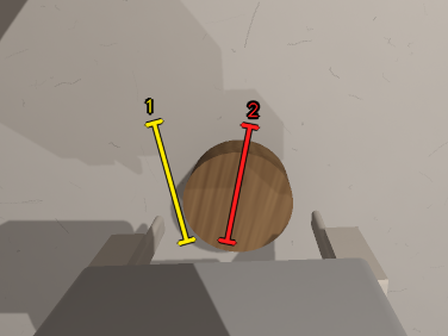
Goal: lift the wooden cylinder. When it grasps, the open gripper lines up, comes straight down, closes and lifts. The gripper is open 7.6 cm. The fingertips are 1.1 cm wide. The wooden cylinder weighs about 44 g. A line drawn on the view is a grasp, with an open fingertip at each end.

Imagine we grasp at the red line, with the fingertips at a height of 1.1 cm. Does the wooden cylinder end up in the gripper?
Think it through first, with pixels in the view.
Open fingertips: (227, 241) and (249, 126)
Way in: clear.
The fingers overlap it by 1.4 cm from their tips.
Width at the pads: 6.0 cm
Once gripped, the pads press on it head-on.
Weight: about 44 g
Center of mass: (238, 195), 0.2 cm horizontally from the middle of where it's gripped
The pads can hold that.
Answer: Yes
